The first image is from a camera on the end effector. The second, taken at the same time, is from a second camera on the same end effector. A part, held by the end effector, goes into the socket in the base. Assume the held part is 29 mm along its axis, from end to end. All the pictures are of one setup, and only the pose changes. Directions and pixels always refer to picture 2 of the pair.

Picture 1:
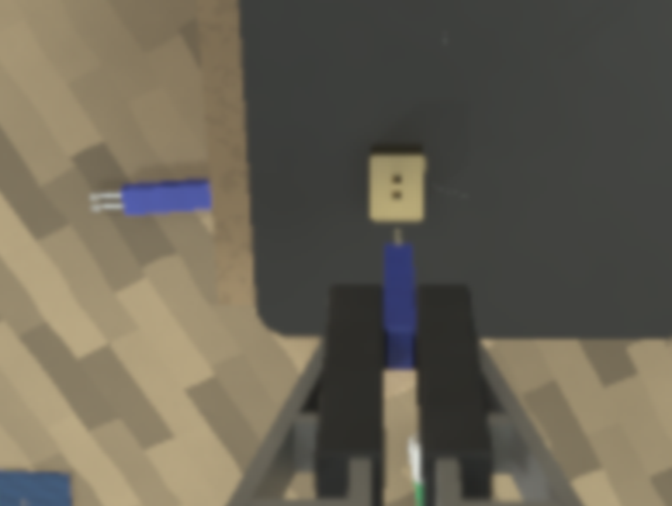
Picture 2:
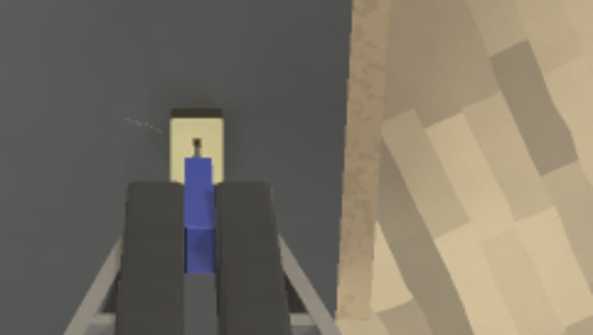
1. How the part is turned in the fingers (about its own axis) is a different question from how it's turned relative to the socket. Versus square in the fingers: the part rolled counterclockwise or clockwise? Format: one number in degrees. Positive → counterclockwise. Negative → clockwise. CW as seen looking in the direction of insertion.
0
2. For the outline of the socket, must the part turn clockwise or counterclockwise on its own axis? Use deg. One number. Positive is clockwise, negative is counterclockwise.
0
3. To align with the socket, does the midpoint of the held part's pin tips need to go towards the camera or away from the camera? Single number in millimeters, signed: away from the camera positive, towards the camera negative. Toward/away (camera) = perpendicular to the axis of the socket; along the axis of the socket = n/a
3.1
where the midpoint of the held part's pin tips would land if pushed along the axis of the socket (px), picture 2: [196, 131]
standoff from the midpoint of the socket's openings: 10.3 mm

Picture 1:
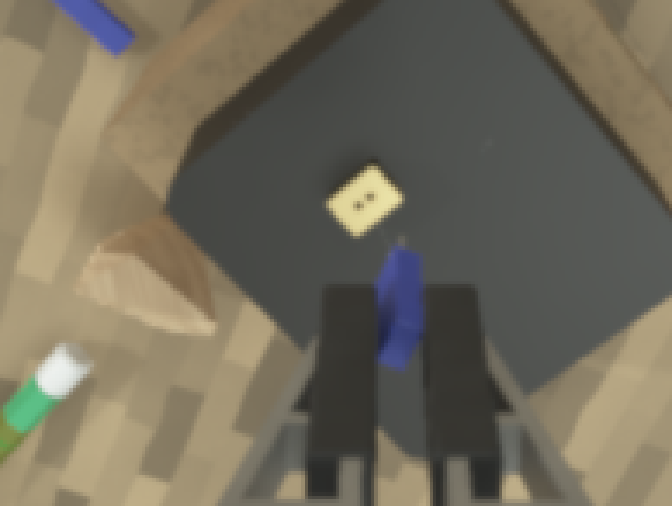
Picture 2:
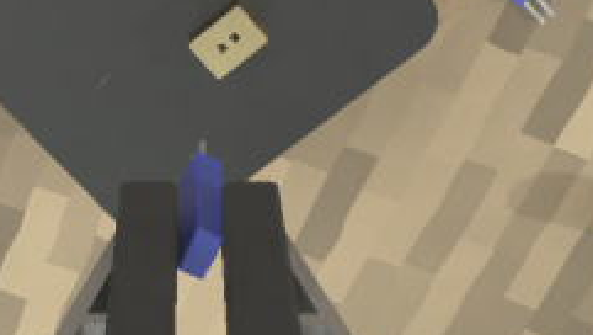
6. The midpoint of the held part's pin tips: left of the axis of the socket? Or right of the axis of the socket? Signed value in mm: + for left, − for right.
5.3
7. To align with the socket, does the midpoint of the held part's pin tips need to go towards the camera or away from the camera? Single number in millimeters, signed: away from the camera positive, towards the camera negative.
-4.8
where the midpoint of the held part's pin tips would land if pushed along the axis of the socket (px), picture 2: [195, 74]
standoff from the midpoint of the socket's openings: 29.1 mm
